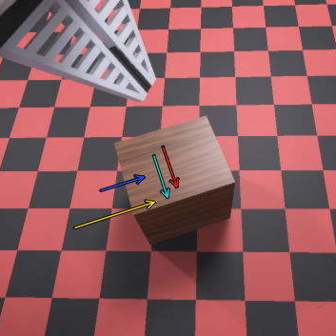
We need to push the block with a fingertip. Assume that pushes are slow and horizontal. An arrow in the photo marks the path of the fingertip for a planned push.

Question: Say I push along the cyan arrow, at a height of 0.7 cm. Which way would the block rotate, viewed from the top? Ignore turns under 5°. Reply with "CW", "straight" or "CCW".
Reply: CCW
